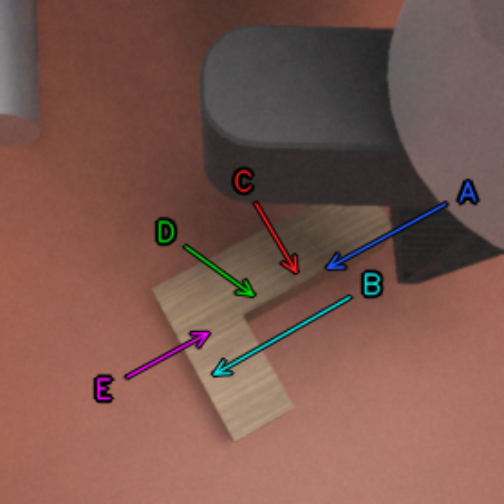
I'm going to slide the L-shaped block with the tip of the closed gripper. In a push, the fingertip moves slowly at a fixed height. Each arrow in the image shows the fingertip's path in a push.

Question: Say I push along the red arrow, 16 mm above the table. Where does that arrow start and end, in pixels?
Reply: From [255, 203] to [295, 271]

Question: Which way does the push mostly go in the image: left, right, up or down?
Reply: down

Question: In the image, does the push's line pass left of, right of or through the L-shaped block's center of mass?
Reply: Right of it

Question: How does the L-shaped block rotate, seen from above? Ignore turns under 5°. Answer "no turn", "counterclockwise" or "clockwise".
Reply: clockwise
